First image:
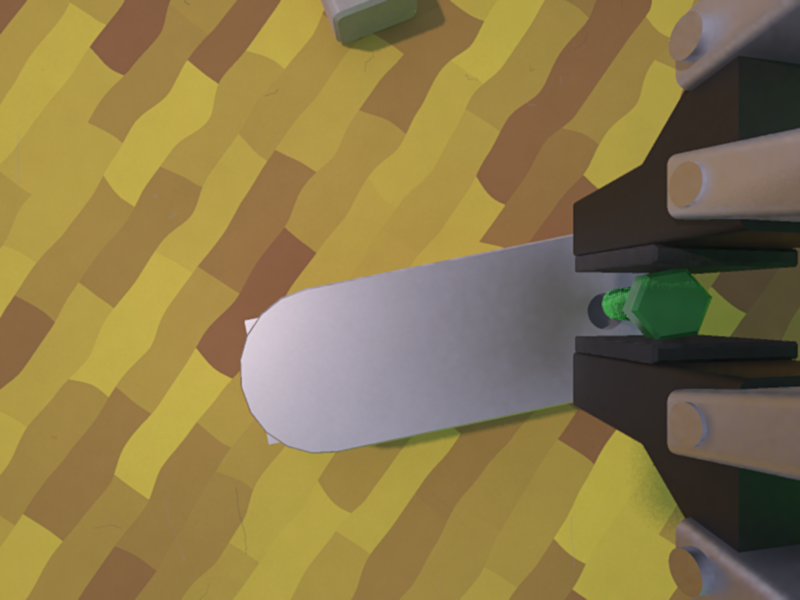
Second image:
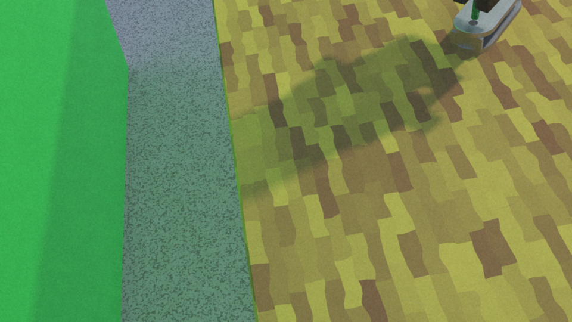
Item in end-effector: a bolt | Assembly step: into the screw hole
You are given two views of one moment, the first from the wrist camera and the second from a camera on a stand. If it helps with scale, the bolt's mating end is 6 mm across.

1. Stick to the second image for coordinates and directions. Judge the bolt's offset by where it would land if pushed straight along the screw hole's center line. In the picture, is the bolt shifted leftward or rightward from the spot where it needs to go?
It's shifted rightward.

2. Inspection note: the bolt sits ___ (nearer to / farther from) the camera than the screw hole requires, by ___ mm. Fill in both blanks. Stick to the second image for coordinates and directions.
Nearer to, 1.0 mm

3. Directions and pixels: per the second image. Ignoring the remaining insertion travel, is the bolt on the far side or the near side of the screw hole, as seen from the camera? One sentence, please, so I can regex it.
It is on the near side.

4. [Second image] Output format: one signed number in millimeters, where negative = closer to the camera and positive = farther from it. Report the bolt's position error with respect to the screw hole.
-1.0

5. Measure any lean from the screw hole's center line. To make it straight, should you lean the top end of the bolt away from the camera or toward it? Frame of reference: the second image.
toward

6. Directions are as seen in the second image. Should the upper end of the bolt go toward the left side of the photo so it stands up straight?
Yes

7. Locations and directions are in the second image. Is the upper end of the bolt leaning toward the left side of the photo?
No

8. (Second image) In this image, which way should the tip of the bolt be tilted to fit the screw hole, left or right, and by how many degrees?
Right, 3 degrees
